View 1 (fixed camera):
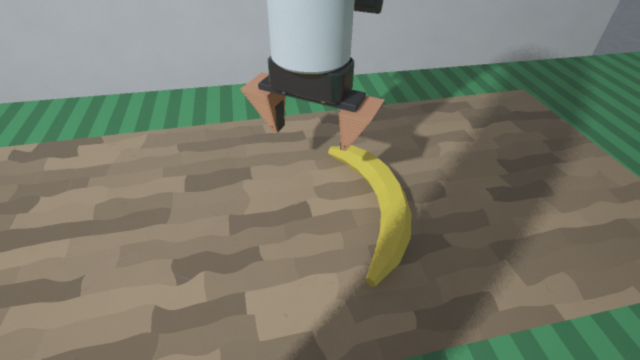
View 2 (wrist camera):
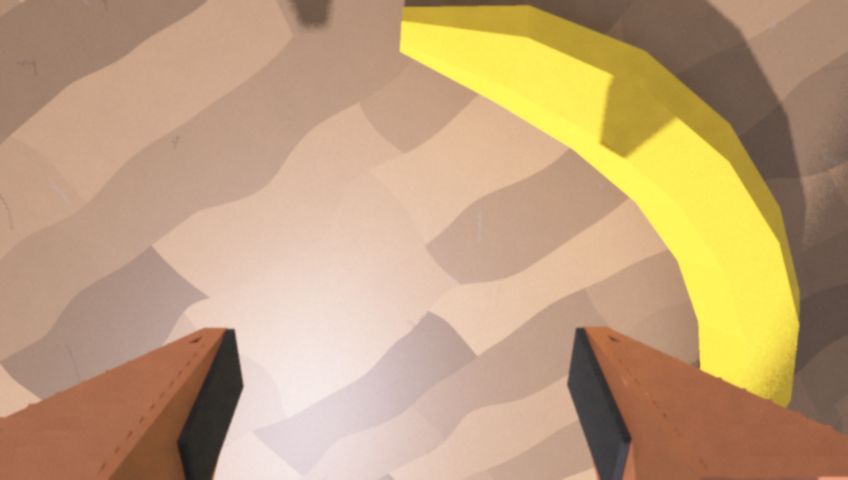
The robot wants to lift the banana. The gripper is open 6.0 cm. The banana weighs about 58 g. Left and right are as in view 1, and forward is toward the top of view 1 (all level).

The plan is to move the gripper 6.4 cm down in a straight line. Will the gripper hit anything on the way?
Yes.
